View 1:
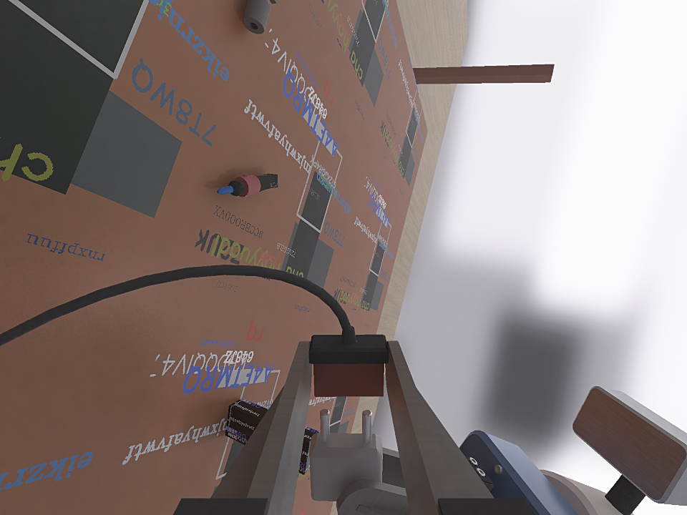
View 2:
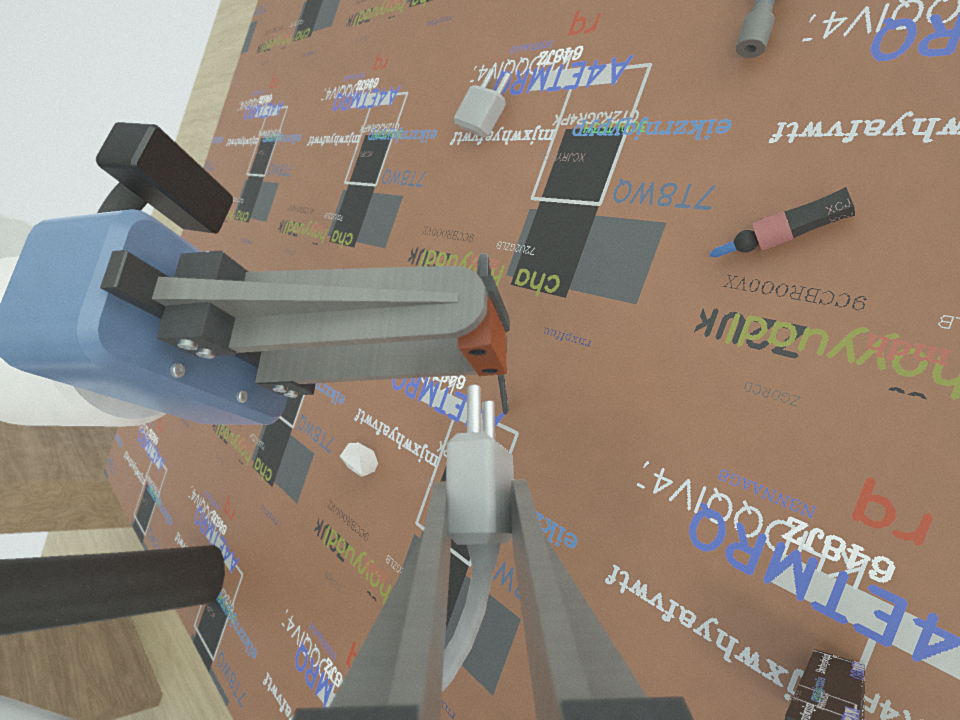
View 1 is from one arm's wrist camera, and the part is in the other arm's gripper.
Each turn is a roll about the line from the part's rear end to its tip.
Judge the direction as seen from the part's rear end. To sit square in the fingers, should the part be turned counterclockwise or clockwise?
Clockwise
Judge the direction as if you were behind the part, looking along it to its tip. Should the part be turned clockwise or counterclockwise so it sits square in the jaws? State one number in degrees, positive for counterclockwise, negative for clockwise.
-15
